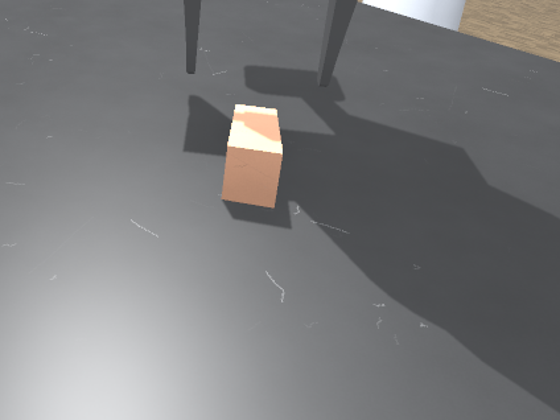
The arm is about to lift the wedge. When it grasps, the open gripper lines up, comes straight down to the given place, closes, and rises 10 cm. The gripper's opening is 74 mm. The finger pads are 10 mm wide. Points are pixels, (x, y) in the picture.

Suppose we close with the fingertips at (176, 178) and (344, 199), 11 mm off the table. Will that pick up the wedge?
Yes.
